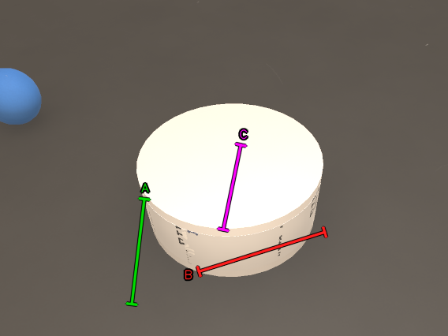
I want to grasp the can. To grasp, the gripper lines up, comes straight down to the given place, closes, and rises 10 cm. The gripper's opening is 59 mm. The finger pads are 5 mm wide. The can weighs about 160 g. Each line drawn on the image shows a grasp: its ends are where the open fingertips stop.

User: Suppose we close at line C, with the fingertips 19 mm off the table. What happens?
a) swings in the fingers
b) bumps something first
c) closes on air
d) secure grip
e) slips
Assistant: b
